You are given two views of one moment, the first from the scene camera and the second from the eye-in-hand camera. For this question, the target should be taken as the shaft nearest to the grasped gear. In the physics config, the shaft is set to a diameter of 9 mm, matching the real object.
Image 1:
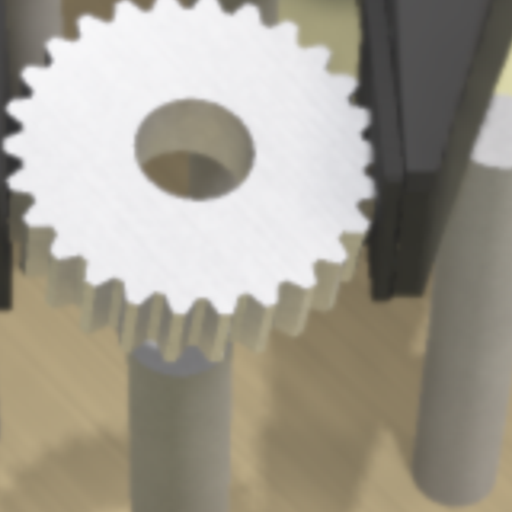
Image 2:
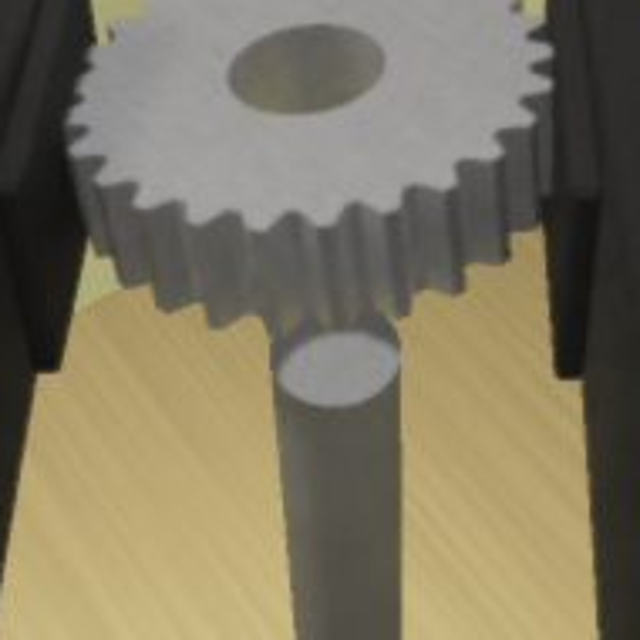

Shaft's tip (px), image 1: [179, 333]
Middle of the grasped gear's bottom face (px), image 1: [185, 200]
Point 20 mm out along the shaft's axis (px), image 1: [180, 174]
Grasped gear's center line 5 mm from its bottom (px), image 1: [191, 166]
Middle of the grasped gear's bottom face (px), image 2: [320, 167]
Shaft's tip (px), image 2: [335, 349]
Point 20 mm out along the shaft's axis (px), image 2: [325, 146]
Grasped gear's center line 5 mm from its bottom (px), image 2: [311, 101]
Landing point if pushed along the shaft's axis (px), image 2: [329, 342]
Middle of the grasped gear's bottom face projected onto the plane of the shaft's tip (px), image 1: [184, 338]
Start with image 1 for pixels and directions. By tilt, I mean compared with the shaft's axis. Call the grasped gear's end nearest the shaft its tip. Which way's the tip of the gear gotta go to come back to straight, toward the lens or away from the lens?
Toward
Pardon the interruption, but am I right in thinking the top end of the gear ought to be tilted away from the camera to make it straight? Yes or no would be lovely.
Yes
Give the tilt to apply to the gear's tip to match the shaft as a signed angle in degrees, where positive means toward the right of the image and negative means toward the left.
+5.4°
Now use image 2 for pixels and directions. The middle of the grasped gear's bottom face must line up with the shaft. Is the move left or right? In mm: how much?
Right, 0.3 mm
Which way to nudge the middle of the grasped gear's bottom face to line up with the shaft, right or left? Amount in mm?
Right, 0.3 mm
